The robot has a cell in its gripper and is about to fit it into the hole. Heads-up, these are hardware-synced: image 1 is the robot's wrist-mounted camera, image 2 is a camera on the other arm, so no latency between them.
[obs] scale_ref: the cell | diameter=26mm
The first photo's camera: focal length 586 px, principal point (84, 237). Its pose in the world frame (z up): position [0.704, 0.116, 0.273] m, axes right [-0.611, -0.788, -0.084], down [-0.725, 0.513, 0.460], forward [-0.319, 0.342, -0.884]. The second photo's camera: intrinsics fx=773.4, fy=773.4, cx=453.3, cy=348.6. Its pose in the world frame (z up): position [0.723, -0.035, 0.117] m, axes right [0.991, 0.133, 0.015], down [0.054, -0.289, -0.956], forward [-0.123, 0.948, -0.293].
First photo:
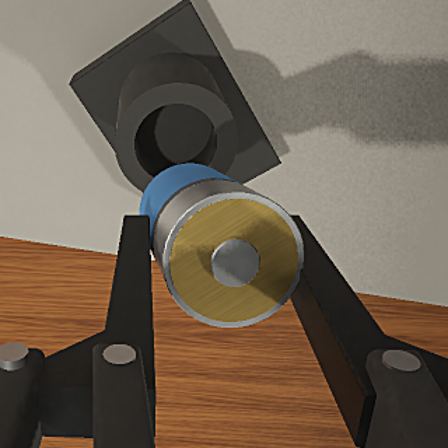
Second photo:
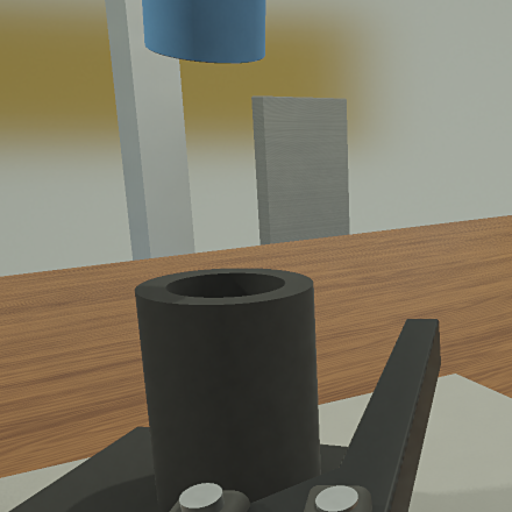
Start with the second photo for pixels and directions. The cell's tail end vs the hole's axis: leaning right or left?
right
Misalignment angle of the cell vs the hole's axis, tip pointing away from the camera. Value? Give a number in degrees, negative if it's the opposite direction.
14.9
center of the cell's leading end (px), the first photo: (187, 212)
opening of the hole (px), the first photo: (175, 144)
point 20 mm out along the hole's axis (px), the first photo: (178, 164)
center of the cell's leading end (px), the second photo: (206, 51)
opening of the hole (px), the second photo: (226, 284)
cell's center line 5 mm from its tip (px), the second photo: (205, 27)
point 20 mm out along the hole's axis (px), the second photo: (220, 202)
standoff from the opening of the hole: 54.0 mm
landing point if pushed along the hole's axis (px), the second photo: (223, 284)
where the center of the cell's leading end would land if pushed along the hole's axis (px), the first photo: (176, 146)
